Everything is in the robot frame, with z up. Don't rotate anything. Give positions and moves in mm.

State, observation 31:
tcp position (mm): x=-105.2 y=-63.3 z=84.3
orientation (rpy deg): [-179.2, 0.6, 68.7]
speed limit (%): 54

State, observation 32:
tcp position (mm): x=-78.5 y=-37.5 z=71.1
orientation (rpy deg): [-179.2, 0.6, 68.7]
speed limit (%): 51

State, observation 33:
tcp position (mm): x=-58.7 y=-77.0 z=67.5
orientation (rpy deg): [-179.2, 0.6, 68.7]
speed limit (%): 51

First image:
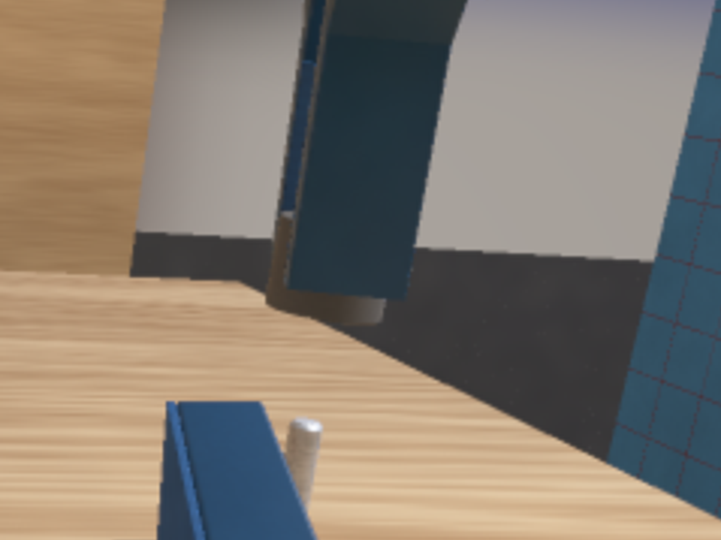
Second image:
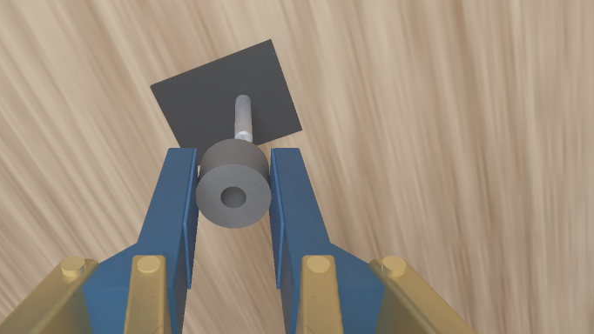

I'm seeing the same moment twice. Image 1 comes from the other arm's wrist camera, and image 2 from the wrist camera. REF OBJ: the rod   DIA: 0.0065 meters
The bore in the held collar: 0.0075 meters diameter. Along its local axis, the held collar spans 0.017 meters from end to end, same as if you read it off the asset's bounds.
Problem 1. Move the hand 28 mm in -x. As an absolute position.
x=-86.7 y=-77.0 z=67.5
